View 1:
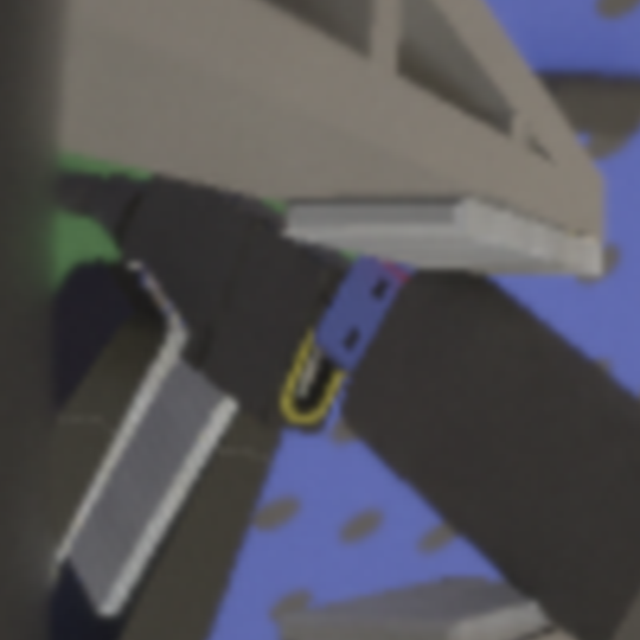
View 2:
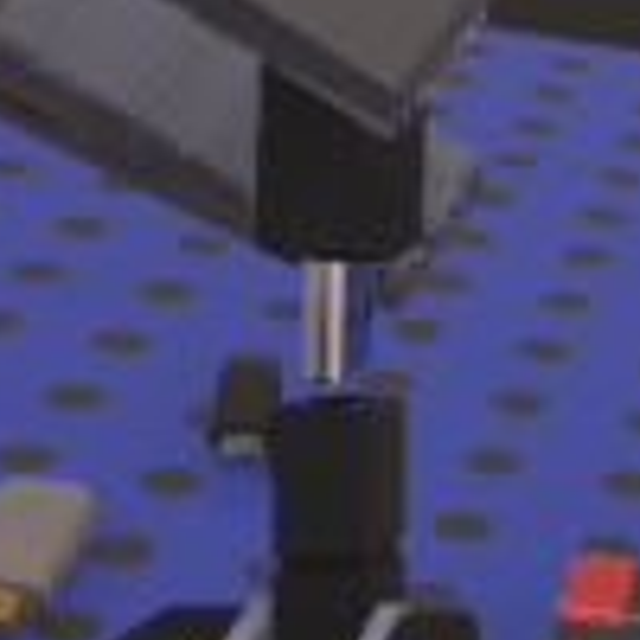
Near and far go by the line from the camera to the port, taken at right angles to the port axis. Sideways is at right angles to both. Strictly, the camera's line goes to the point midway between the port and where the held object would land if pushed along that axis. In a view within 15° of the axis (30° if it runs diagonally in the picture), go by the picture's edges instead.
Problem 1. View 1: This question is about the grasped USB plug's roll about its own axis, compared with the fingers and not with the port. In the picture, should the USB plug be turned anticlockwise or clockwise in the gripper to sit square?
anticlockwise
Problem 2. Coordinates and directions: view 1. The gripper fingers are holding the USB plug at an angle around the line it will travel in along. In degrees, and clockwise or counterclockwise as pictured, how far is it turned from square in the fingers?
12 degrees, clockwise
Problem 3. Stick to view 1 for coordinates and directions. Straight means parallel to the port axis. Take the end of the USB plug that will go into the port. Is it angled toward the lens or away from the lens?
Toward the lens
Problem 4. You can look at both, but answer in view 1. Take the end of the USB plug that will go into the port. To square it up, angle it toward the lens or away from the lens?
Away from the lens
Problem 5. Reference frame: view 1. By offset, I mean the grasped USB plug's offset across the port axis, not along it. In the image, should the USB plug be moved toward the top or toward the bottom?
Bottom
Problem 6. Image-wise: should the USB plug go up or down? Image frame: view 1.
Down
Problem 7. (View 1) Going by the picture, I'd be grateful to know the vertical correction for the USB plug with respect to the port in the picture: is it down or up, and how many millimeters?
Down, 4.1 mm
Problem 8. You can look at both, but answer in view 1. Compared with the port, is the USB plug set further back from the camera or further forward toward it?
Further forward
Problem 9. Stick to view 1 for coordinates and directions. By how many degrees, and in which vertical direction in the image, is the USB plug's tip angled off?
5° up
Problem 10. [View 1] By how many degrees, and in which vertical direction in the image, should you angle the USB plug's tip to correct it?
5° down
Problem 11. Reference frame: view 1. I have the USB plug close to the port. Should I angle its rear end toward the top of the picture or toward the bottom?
Top
